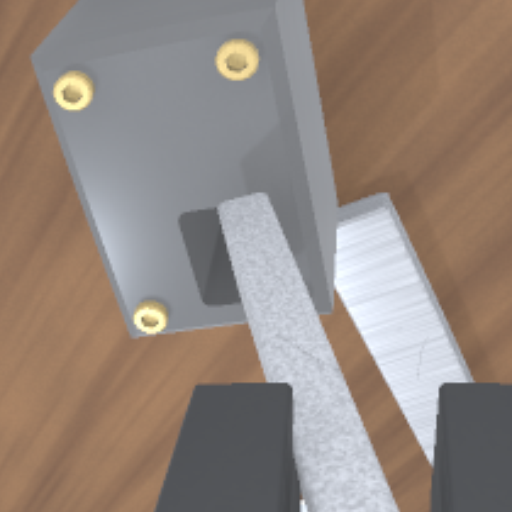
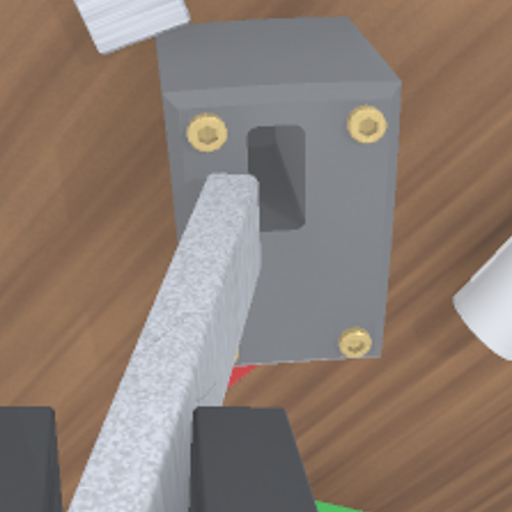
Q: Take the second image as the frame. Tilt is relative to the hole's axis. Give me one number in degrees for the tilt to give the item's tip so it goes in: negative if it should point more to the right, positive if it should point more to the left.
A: +16°

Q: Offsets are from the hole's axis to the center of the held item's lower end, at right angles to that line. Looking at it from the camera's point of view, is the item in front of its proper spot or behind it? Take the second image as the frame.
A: behind

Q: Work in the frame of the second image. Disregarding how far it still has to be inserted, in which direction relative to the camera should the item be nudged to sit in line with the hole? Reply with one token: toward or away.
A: toward

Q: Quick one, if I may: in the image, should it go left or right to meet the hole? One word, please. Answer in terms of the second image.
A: right

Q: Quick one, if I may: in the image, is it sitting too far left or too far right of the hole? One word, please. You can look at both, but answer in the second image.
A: left

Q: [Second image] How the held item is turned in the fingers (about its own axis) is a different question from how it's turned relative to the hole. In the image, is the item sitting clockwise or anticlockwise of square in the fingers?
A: anticlockwise
